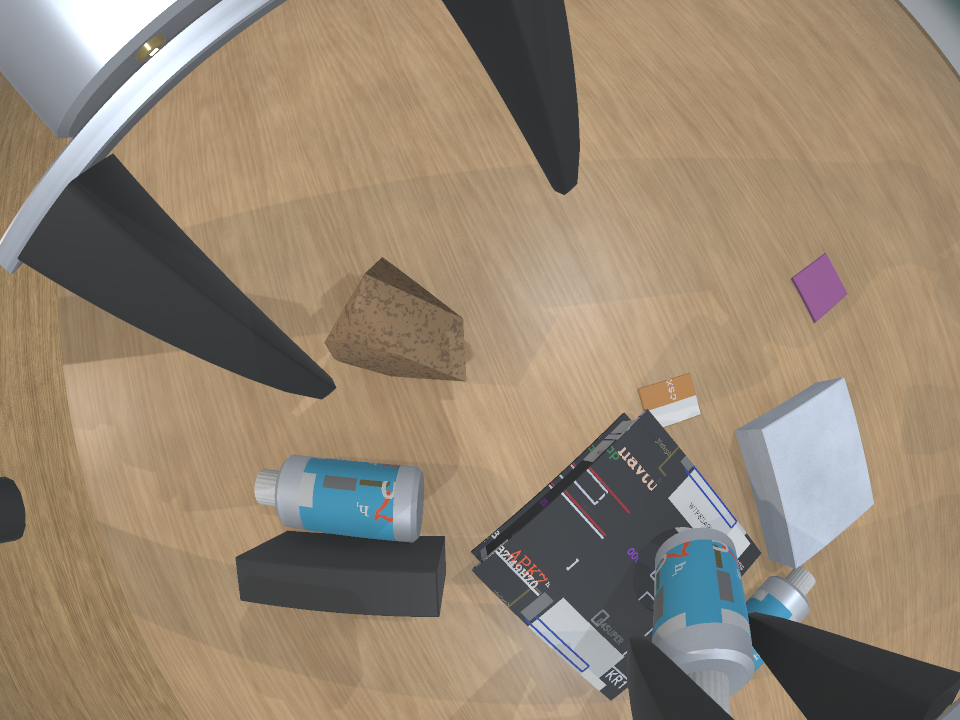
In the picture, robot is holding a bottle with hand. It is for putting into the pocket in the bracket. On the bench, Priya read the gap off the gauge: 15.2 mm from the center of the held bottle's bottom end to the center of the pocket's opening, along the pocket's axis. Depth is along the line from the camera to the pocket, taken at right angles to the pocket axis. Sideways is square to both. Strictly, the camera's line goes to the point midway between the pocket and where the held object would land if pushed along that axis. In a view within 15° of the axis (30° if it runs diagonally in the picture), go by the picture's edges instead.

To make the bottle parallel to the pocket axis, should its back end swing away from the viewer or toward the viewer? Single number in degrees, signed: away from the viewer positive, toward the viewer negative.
3
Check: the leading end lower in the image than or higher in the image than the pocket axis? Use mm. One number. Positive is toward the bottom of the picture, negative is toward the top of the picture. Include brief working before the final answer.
Leading end at (695,555), pocket at (675,571)
Gap along the axis ≈ 15.2 mm
Pushed straight in, it lands at (677,546)
Its miss has a component of 22.5 px toward the top of the picture
Scale that way ≈ 2.5 px/mm
Offset = 22.5 / 2.5 = 9.0 mm
Final answer: -9.0
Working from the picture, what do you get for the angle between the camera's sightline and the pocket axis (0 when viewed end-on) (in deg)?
32°
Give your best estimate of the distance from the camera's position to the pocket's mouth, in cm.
19.0 cm
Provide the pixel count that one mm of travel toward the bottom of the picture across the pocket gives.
2.5
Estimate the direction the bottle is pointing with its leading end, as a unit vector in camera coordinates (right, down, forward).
[0.32, -0.31, 0.90]
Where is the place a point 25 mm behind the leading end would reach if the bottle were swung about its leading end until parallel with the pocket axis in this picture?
(730,573)
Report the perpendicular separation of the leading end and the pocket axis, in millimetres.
10.5 mm
